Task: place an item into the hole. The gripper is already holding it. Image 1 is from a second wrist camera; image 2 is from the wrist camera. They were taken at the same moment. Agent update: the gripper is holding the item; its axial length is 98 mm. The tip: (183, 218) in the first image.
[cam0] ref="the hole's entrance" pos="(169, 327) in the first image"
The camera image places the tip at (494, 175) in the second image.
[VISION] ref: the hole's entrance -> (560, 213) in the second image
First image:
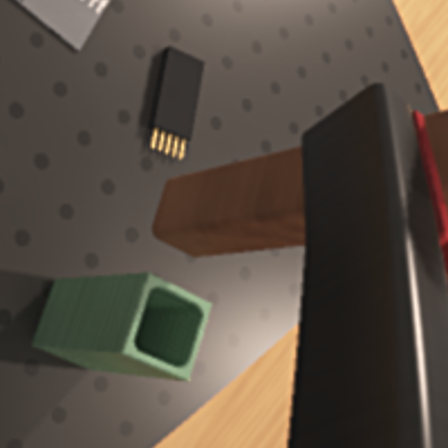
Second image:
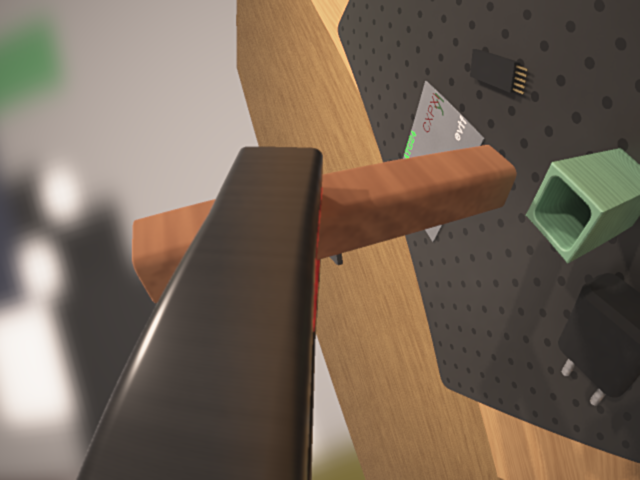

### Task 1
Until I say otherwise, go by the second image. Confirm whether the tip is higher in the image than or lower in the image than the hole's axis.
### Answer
higher
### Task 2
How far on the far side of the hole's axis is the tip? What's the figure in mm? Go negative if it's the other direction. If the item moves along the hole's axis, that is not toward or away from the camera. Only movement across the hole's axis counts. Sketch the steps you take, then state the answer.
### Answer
The second image: tip at (494, 175), hole at (560, 213)
The first image: tip at (183, 218), hole at (169, 327)
Let g be the gap along the axis, d the offset away from the second image's camera, and s the offset downward in the second image
s ≈ -15.1 mm
In the second image it looks 15.0 mm out along the axis: 0.61 g + 0.79 d + 0.1 s = 15.0
In the first image it looks 2.7 mm out along the axis: 0.57 g - 0.43 d - 0.7 s = 2.7
Solving: g = 1.2 mm, d = 19.9 mm
Answer: 19.9
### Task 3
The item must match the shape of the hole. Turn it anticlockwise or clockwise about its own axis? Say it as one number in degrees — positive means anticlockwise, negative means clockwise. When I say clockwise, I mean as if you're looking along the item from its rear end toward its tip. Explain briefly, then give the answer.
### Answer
Across its tip, its midline runs from (487, 195) to (502, 155)
Matched to the hole, that would run from (487, 194) to (502, 155)
So it's rolled about 1° anticlockwise
Answer: -1
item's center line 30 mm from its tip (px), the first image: (272, 202)
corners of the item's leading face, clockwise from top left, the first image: (167, 174), (216, 201), (199, 261), (147, 235)
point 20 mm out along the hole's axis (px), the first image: (226, 328)
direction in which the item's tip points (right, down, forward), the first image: [-0.60, 0.18, 0.78]
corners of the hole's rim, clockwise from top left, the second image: (553, 172), (594, 212), (565, 254), (531, 215)
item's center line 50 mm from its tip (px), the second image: (343, 211)
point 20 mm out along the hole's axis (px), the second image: (512, 232)
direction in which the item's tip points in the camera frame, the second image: [0.94, -0.25, 0.25]
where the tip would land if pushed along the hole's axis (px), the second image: (497, 175)
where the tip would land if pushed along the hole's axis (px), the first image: (180, 218)
